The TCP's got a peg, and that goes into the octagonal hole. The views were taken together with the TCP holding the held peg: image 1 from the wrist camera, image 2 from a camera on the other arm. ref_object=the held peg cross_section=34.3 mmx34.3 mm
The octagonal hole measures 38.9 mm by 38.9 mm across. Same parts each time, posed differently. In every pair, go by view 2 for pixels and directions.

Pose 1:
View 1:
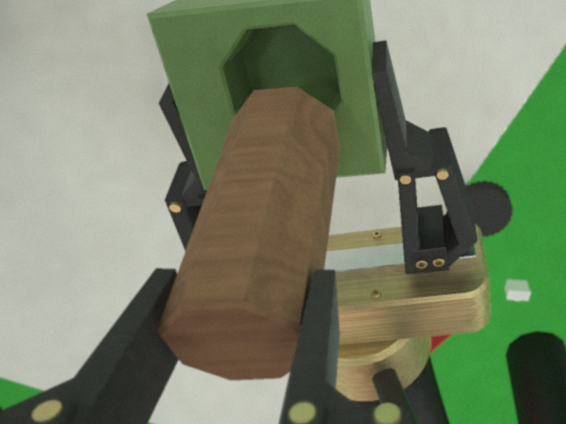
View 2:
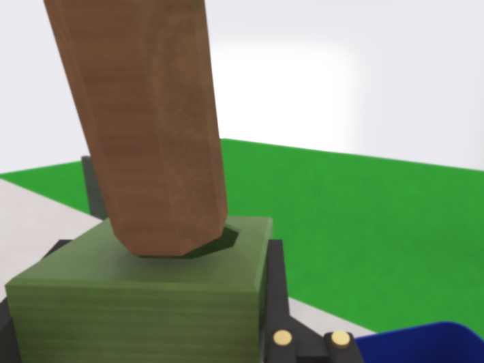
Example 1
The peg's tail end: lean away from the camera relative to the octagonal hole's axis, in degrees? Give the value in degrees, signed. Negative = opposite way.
-14

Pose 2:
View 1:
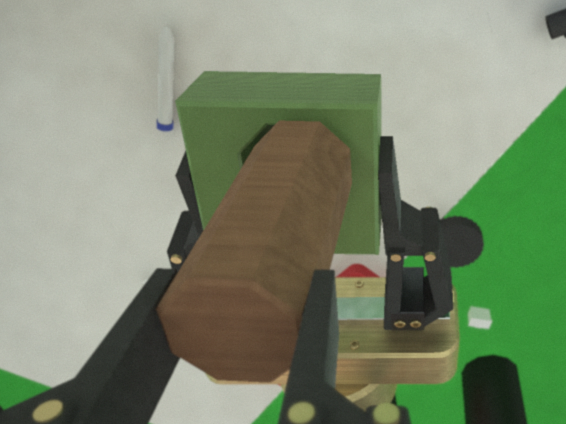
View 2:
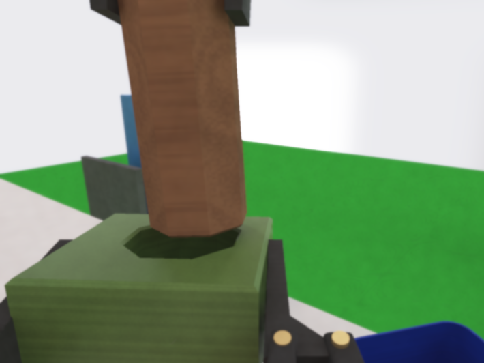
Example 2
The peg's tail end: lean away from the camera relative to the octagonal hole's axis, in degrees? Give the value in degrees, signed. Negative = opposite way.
-1

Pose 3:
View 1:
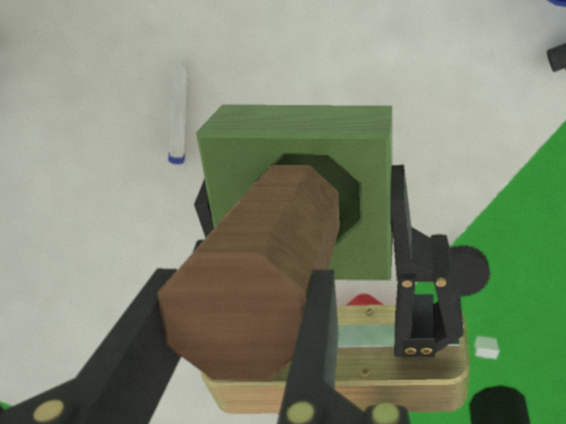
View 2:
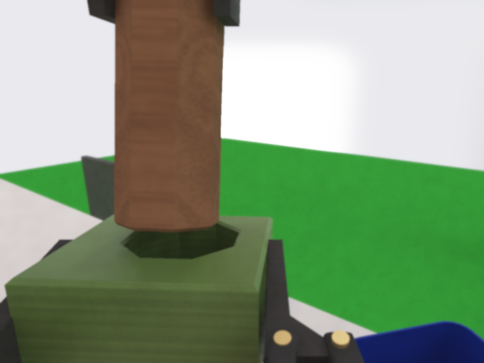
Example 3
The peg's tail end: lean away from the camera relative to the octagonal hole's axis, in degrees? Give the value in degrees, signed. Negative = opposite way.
9

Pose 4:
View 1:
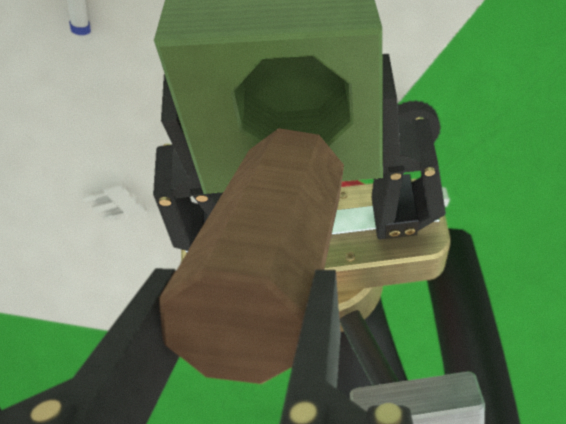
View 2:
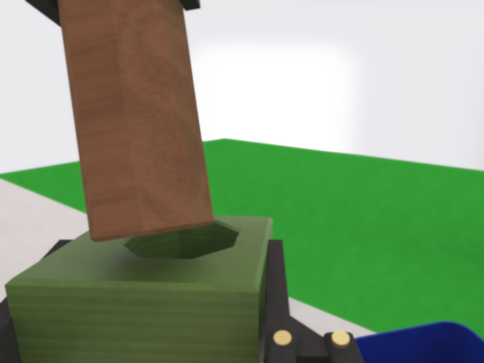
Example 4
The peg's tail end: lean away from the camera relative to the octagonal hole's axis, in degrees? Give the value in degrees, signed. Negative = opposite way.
18
